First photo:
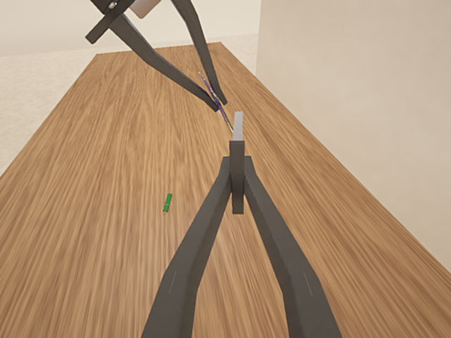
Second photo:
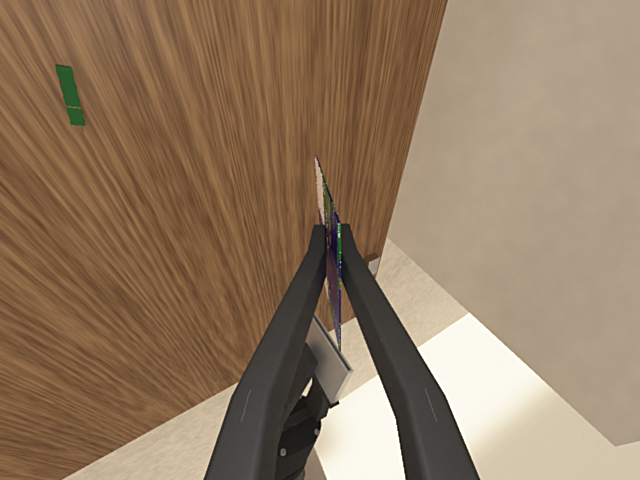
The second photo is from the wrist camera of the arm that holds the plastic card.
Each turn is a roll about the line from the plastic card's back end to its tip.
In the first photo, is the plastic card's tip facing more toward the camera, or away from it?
toward
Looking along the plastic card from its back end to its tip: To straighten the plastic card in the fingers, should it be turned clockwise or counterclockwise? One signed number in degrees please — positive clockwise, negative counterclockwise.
10
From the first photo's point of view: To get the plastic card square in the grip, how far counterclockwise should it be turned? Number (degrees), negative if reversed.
10
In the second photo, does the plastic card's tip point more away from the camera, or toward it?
away
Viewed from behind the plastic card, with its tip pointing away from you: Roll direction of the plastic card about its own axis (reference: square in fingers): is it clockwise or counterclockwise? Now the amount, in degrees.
counterclockwise, 10°
